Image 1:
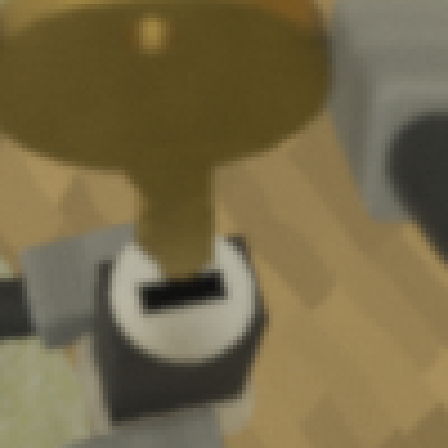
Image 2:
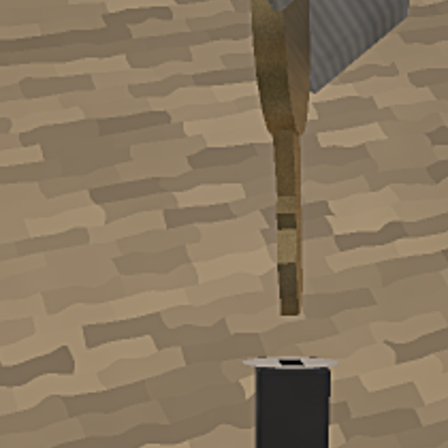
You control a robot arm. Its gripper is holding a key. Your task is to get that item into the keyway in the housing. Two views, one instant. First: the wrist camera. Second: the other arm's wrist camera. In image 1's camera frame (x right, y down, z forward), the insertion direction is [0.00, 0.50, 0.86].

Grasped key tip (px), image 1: [173, 265]
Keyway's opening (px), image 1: [182, 292]
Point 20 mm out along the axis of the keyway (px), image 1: [199, 206]
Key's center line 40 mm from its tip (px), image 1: [150, 35]
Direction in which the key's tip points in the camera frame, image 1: [0.11, 0.53, 0.84]
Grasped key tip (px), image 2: [290, 314]
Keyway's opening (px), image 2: [290, 362]
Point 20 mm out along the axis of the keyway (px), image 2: [294, 212]
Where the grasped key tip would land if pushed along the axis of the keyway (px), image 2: [289, 363]
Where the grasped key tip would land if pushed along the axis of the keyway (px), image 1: [168, 292]
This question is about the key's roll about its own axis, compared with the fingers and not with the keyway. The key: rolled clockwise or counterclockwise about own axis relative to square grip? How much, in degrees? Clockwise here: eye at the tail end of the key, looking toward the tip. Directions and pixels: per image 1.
Clockwise, 0.1°
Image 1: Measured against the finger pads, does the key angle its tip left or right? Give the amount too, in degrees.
Right, 6.2°
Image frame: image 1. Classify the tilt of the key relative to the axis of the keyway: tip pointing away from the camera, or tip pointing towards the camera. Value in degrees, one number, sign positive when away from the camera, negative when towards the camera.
-0.3
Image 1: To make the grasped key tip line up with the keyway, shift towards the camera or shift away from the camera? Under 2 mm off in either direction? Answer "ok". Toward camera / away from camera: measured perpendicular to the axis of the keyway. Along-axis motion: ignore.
ok
